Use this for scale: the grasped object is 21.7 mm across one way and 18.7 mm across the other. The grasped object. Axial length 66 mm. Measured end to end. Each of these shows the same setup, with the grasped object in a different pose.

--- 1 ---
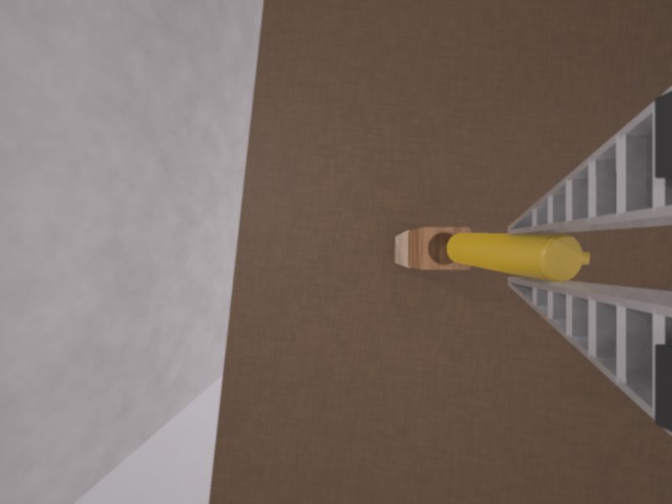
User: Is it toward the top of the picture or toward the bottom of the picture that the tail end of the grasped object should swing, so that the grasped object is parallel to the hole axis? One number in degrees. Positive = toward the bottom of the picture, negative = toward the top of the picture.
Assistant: -4.6

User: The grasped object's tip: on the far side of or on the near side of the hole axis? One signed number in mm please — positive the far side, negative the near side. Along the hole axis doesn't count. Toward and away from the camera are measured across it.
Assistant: 5.5

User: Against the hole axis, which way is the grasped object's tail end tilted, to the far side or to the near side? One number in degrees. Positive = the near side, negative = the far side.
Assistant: -8.5

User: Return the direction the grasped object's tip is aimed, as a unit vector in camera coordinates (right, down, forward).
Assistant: [-0.14, -0.08, 0.99]

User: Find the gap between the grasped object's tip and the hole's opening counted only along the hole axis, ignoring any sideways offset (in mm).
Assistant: 9.6 mm

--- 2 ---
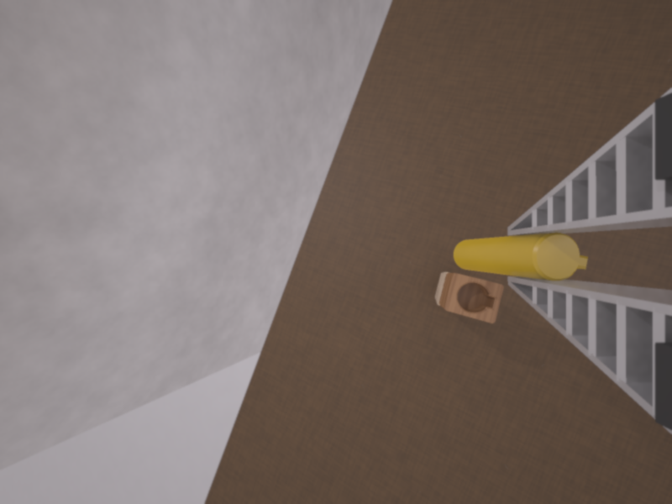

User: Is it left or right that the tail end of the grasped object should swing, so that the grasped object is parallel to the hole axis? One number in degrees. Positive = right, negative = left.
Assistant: -14.7

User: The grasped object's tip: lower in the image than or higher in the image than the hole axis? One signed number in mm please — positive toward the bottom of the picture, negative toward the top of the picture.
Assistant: -29.3

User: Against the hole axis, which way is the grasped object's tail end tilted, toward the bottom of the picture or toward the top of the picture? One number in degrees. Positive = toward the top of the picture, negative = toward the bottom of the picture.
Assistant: -3.8

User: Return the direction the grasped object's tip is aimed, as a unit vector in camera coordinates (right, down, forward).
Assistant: [-0.03, 0.00, 1.00]

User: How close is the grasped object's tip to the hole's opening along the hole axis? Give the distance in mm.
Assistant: Hard to tell when looking along the axis: about 22 to 45 mm. A look from the side would settle it.
